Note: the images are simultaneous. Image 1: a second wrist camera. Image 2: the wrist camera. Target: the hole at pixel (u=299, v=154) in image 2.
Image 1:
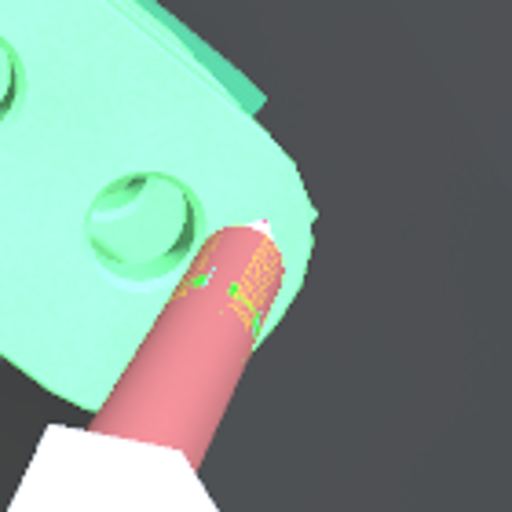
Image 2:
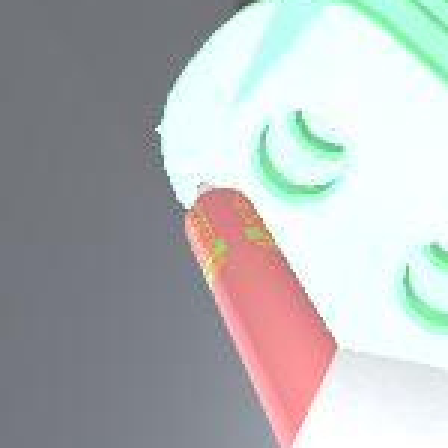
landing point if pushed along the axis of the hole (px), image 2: x=214, y=171
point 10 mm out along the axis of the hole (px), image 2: x=283, y=174
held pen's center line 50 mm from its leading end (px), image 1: x=168, y=400
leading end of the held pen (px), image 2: x=201, y=183
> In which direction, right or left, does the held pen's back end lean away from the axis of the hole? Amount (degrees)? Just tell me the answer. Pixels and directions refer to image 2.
right, 22.9 deg
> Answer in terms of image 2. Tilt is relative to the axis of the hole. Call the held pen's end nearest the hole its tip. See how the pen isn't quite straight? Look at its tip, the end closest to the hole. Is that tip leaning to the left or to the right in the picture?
Left
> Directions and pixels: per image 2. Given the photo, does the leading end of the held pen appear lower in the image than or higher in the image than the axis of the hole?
lower
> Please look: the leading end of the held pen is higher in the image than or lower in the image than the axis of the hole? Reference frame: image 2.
lower
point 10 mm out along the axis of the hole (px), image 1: x=163, y=264
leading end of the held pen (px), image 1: x=264, y=222
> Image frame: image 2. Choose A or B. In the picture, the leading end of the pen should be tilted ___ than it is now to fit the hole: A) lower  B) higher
A
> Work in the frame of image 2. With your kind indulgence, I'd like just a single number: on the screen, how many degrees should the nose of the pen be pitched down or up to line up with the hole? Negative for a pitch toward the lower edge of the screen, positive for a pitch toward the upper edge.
-2.1°
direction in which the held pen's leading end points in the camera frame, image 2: [-0.24, -0.17, 0.96]
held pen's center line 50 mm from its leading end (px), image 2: x=280, y=334
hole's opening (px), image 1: x=144, y=232
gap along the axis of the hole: 0.64 cm
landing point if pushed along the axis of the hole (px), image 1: x=249, y=203
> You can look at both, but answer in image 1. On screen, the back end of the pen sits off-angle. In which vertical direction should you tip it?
Down
